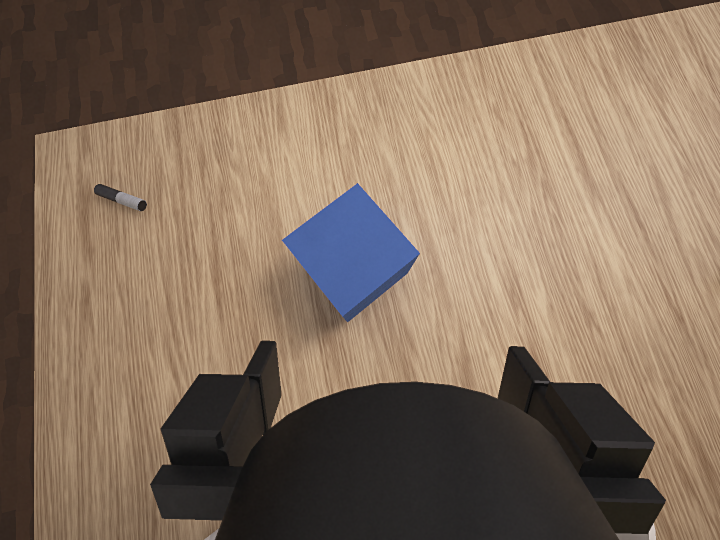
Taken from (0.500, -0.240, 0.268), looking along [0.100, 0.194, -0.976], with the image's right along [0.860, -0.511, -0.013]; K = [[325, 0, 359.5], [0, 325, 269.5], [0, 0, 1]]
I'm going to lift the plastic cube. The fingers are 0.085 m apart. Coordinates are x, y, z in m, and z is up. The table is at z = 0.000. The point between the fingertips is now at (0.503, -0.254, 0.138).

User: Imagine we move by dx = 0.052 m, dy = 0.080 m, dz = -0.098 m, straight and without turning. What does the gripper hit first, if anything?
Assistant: The plastic cube
